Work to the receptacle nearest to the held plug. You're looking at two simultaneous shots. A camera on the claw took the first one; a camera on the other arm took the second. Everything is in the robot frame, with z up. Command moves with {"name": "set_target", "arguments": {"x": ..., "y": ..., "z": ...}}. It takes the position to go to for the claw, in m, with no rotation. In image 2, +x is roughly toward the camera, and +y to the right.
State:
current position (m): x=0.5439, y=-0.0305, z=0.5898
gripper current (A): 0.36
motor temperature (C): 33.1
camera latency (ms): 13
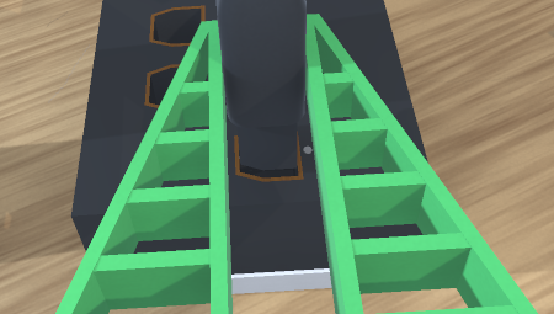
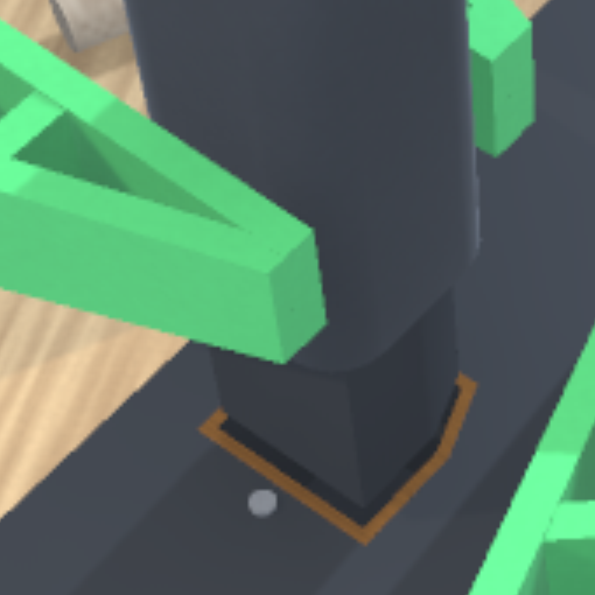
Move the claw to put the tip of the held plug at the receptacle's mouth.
{"name": "set_target", "arguments": {"x": 0.5437, "y": -0.0307, "z": 0.5877}}

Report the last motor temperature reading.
33.1 C

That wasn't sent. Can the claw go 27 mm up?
{"name": "set_target", "arguments": {"x": 0.5439, "y": -0.0305, "z": 0.6168}}
